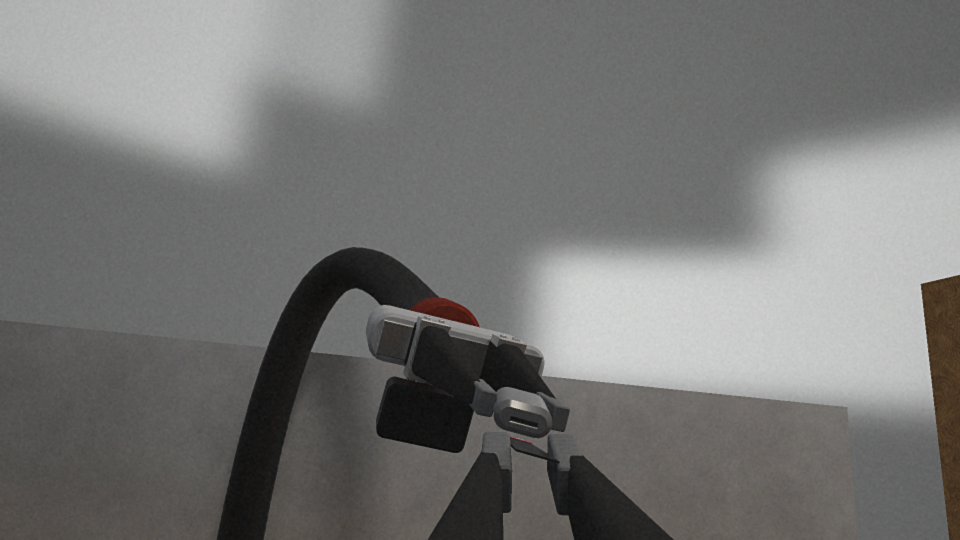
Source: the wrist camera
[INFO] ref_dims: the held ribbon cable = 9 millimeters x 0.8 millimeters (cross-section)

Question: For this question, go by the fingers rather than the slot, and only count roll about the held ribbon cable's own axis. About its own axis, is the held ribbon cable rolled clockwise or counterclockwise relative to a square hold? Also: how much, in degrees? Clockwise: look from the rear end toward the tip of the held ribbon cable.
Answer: 14 degrees clockwise
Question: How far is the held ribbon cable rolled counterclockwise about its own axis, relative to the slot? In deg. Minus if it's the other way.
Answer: -1
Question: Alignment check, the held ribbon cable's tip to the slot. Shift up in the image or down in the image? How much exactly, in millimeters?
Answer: 0.5 mm down
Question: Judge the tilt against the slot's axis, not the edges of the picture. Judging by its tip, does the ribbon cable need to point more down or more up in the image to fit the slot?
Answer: up
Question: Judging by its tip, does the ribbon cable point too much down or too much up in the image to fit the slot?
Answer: down
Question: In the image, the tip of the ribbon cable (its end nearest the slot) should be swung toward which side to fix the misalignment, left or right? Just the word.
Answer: right
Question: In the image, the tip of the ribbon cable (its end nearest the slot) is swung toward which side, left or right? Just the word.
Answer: left
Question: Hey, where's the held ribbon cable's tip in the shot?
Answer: (514, 438)
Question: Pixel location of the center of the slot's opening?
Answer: (524, 422)
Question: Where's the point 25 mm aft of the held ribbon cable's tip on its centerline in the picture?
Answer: (521, 444)
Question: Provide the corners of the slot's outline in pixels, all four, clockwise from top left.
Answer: (511, 416), (538, 423), (537, 428), (510, 420)
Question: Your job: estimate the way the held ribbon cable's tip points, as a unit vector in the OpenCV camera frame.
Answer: [-0.02, 0.24, 0.97]
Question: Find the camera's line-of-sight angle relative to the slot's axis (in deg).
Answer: 14
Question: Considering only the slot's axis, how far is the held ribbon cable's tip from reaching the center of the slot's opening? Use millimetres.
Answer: Unclear from nearly end-on: about 7 to 28 mm. A side view would settle it.
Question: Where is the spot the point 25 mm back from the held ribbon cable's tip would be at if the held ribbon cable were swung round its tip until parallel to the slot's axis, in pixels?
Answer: (518, 464)
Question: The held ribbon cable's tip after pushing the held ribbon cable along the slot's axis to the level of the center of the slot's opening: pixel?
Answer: (511, 420)
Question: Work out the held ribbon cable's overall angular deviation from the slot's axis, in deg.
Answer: 12
